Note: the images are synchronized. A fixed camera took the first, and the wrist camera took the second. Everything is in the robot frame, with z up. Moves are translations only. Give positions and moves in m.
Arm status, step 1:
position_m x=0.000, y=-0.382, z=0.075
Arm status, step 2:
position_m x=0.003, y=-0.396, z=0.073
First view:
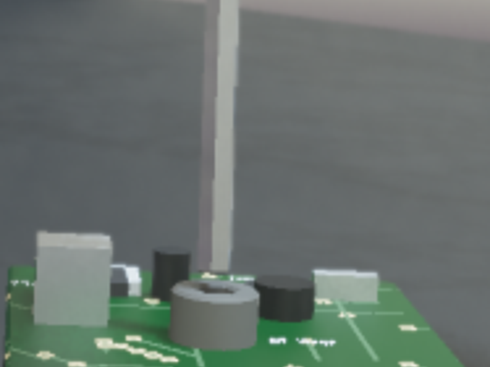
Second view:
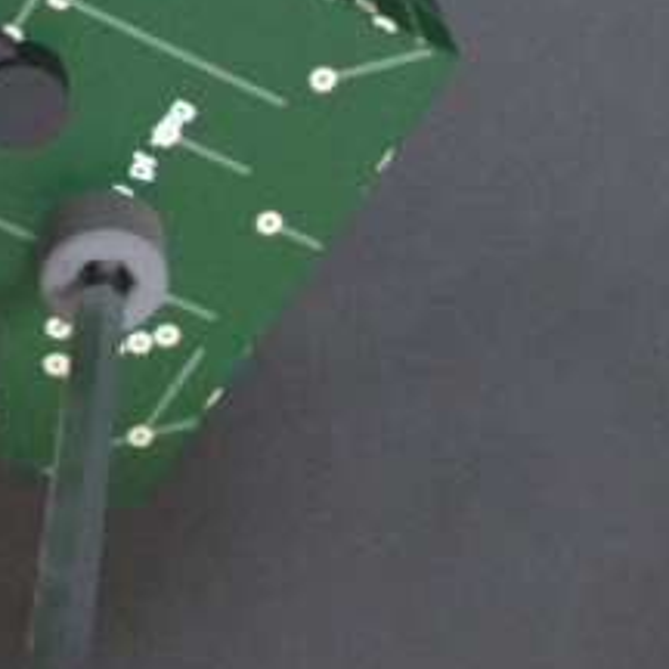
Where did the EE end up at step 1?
x=0.000, y=-0.382, z=0.075

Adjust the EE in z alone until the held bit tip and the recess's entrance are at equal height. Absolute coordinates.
x=0.003, y=-0.396, z=0.071
